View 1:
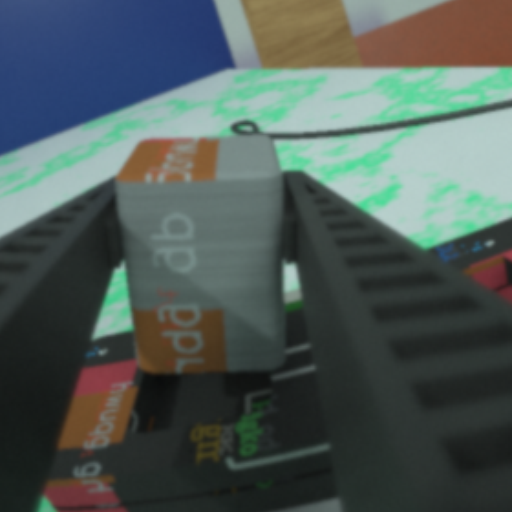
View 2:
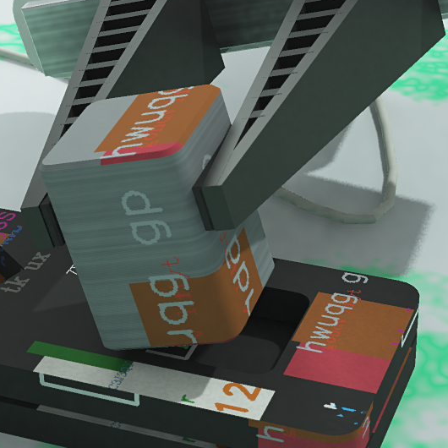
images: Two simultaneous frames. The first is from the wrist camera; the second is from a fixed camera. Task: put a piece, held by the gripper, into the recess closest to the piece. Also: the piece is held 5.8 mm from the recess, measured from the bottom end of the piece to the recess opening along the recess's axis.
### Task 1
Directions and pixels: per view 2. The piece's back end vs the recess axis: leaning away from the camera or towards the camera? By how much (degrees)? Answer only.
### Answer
away, 5 degrees

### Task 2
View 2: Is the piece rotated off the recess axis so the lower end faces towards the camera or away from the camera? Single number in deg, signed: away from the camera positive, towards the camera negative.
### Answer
-5
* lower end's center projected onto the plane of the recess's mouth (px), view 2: [192, 333]

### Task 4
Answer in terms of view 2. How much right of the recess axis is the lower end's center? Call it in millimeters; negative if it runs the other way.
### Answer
-6

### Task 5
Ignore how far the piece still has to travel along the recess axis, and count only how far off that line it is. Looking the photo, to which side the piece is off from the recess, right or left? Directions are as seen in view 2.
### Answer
Left
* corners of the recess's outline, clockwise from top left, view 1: [149, 352], [270, 324], [272, 408], [124, 436]
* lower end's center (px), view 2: [191, 307]
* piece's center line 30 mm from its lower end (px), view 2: [143, 164]

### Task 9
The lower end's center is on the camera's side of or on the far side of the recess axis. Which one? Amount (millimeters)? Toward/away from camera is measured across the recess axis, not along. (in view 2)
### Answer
camera's side, 4 mm

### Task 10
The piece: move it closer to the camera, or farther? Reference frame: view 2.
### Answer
Farther
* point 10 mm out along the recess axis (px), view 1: [184, 338]
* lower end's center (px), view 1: [213, 335]

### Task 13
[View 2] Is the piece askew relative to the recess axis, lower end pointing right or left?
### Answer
right
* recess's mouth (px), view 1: [202, 378]
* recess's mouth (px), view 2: [221, 321]
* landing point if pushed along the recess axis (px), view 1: [222, 357]

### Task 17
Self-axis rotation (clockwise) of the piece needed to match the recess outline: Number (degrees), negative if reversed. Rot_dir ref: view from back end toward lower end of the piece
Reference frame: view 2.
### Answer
3
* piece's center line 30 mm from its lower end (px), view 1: [203, 195]
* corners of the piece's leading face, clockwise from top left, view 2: [152, 276], [274, 265], [235, 342], [105, 351]

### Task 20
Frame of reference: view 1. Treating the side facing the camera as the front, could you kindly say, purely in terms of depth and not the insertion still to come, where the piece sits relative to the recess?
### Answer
Behind it

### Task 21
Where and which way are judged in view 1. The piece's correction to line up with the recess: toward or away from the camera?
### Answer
Toward
